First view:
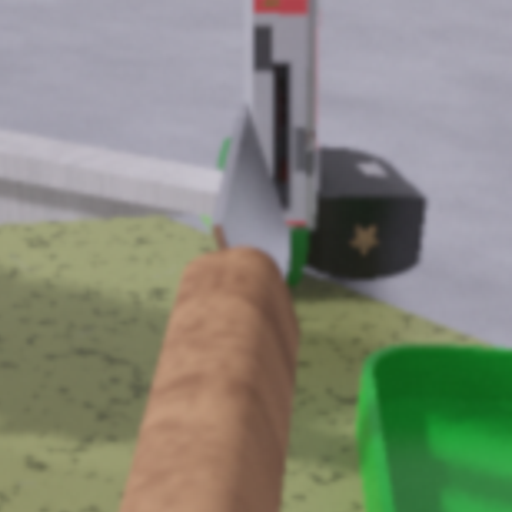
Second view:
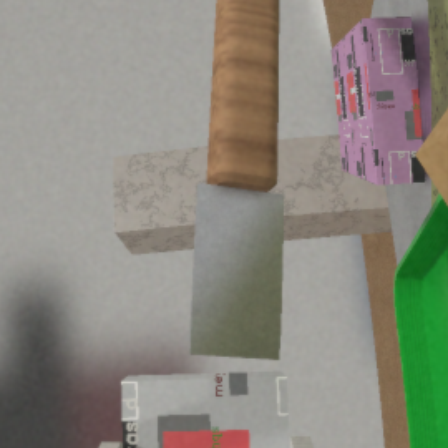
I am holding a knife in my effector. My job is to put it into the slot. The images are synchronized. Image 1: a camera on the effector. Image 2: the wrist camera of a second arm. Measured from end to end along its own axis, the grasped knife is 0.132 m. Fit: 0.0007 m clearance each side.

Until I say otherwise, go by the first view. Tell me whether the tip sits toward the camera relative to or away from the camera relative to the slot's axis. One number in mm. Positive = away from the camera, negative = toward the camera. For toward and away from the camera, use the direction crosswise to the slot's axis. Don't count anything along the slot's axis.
+4
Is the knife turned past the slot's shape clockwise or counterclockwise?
counterclockwise
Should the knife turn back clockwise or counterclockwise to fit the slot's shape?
clockwise
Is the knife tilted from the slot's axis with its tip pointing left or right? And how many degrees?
right, 1°
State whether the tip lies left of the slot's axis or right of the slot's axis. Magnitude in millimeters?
left, 2 mm
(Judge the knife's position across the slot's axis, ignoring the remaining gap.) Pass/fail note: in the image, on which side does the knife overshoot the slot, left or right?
Left
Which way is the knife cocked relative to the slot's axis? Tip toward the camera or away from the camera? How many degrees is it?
toward, 4°
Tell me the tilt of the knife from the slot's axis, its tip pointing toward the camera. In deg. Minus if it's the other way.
+4
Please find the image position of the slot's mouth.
[281, 138]
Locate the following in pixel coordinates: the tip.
[266, 169]
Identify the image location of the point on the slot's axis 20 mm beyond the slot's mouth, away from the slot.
[276, 179]
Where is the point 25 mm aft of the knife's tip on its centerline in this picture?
[254, 234]
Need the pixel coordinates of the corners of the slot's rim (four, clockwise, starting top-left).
[272, 61], [291, 62], [290, 211], [273, 211]
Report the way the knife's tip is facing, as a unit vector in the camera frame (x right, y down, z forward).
[0.02, -0.55, 0.83]
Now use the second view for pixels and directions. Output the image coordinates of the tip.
[235, 357]
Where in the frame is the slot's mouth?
[220, 374]
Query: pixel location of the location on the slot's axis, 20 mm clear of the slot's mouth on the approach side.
[218, 300]
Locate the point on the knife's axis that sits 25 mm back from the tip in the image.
[238, 264]
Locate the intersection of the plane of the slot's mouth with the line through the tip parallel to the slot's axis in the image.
[235, 373]
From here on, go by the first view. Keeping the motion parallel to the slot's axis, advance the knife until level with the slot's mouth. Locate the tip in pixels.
[267, 161]
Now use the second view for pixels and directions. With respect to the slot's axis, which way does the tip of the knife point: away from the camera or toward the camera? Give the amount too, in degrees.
away, 1°
